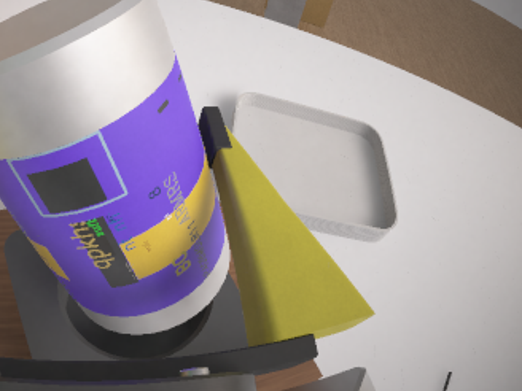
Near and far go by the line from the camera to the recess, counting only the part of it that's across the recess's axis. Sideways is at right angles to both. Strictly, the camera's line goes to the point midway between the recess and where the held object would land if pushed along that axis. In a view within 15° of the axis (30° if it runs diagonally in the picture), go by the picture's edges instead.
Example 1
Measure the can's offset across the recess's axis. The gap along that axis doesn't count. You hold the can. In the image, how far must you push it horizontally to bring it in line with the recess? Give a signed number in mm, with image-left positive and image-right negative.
+2.6 mm
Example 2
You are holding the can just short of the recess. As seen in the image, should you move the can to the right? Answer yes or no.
No
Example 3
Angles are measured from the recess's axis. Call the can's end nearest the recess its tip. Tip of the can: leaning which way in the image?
Right
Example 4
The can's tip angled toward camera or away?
toward
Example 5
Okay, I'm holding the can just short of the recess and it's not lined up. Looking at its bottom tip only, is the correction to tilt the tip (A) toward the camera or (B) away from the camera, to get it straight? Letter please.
B
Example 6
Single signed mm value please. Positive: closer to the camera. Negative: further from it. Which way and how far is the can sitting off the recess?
-3.3
